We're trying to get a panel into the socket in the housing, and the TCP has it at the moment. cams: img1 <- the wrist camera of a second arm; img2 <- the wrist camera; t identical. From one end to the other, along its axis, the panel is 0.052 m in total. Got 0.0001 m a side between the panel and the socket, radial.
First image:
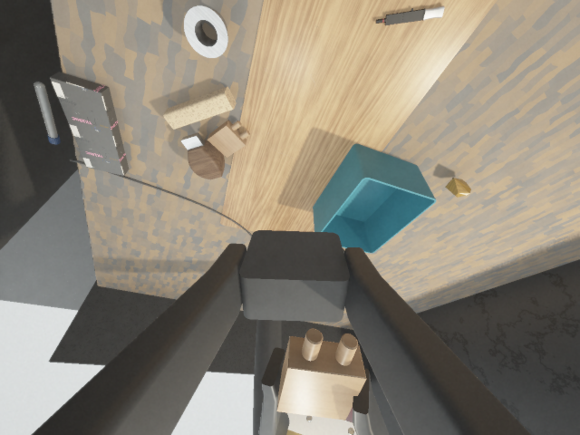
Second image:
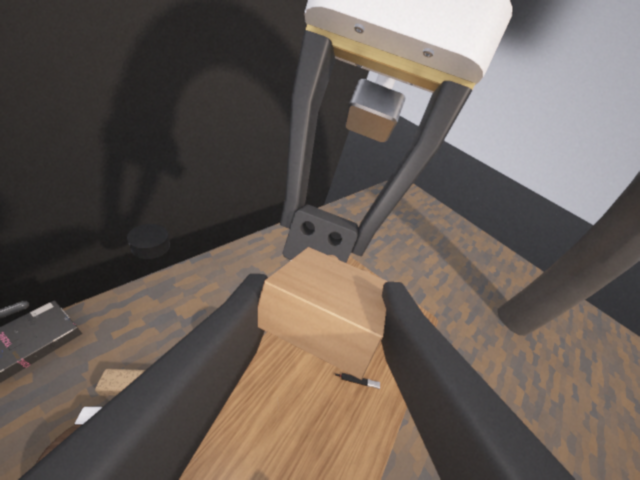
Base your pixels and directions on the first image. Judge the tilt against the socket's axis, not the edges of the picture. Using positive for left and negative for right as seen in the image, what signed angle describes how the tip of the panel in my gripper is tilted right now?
-8°

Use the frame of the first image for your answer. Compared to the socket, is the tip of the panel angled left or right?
Right.

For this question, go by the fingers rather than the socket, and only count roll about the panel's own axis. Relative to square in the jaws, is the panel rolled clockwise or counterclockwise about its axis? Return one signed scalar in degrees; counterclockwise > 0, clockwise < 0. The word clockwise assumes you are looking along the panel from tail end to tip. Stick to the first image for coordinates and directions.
-16

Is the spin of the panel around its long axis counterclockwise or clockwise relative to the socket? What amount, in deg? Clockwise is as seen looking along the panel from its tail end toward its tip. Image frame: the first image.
counterclockwise, 1°

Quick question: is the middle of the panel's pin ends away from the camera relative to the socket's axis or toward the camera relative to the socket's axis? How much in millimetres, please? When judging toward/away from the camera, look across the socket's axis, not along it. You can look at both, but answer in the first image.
away, 5.8 mm

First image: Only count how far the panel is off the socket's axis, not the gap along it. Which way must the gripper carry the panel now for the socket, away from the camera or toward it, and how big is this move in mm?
Toward the camera, 5.8 mm.

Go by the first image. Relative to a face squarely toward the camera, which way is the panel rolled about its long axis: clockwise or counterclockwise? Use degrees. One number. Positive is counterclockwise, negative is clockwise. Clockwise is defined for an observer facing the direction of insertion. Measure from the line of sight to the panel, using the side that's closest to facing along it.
-23

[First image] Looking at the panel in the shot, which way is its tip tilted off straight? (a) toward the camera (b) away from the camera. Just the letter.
b

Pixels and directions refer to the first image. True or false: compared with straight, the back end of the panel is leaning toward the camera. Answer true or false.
true
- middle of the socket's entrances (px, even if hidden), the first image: (291, 303)
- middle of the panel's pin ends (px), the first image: (332, 338)
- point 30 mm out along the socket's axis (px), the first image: (290, 350)
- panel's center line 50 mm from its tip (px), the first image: (311, 396)
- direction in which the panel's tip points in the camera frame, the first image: [0.17, -0.89, -0.43]
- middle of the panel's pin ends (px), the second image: (347, 269)
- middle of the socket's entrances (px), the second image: (320, 234)
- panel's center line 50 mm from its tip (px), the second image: (314, 326)
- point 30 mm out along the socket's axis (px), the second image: (309, 252)
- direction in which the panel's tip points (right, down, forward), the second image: [0.27, -0.22, 0.94]
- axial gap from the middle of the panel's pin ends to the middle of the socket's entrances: 25.1 mm
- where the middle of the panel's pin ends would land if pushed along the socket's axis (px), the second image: (350, 251)
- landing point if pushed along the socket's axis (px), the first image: (338, 298)

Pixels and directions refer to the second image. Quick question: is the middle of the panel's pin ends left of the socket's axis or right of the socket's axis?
right

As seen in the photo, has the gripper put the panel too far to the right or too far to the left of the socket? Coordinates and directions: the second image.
It has put it too far to the right.
